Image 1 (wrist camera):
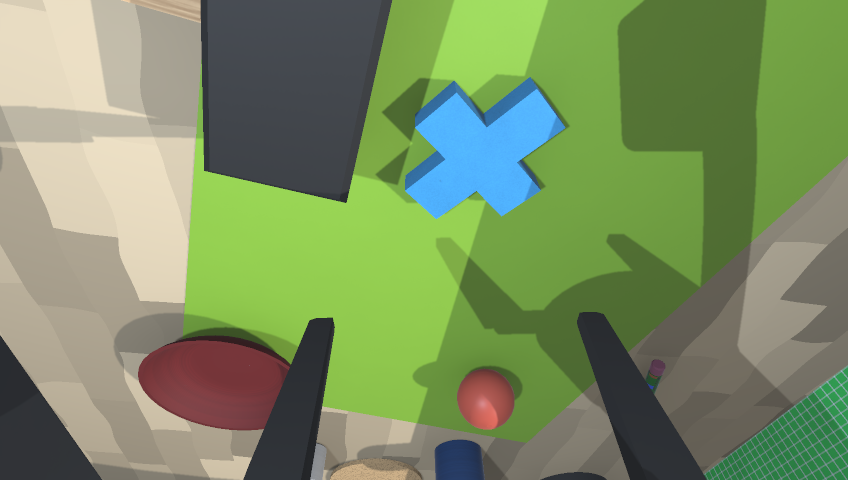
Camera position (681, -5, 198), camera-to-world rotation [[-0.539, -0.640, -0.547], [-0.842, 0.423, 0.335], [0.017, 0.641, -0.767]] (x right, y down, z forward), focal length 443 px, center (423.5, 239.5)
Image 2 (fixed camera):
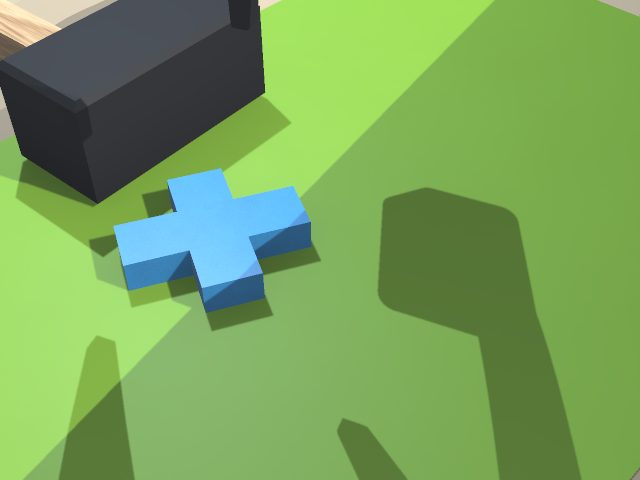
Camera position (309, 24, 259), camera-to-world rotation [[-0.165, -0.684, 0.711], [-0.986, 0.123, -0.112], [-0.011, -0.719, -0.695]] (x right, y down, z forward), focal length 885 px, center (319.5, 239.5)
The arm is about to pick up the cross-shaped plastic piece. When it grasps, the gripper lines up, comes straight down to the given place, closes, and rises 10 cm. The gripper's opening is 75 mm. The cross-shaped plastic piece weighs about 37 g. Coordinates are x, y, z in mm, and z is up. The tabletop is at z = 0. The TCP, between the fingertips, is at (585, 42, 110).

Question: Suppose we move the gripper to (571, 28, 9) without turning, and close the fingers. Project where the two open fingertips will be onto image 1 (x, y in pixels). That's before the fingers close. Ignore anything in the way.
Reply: (403, 166) and (557, 163)

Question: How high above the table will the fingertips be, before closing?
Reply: 9 mm

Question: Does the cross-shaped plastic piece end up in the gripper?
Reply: Yes.
